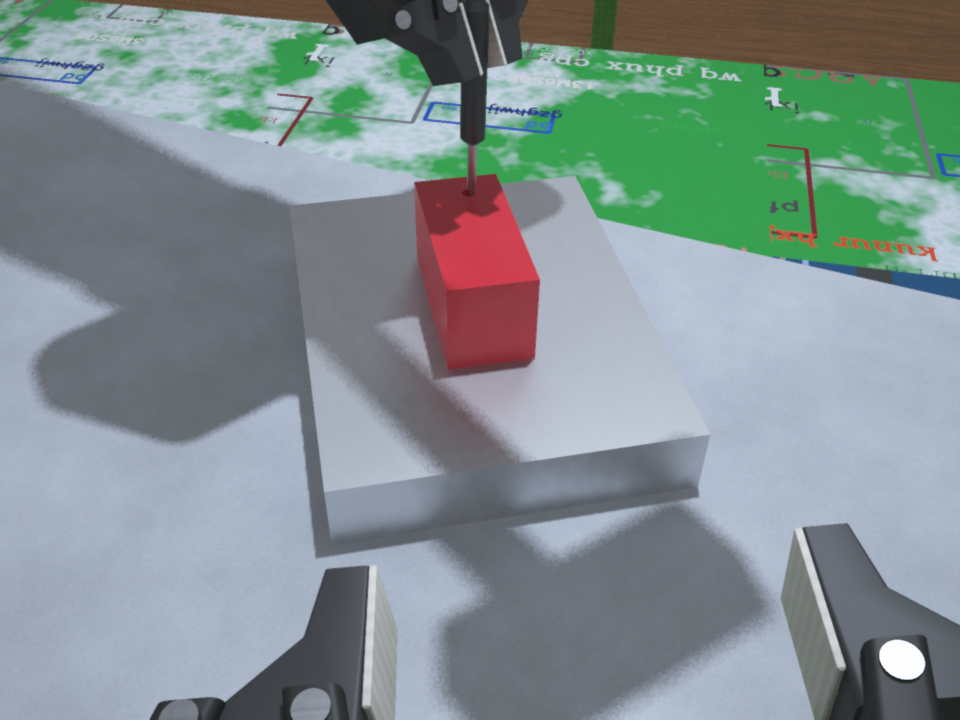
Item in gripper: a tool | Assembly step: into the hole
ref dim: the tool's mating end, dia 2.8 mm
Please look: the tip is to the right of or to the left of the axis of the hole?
Right

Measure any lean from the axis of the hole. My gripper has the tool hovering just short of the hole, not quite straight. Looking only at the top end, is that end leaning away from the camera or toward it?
Toward the camera.

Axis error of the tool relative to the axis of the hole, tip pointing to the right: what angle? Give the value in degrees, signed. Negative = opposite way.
-1
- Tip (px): (471, 195)
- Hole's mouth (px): (468, 192)
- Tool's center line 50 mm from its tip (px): (474, 49)
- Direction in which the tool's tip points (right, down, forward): [-0.02, 0.69, 0.72]
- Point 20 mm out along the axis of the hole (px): (468, 136)

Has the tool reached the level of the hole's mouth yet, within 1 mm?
Yes
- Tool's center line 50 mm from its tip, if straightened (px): (472, 42)
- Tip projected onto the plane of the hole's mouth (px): (471, 196)
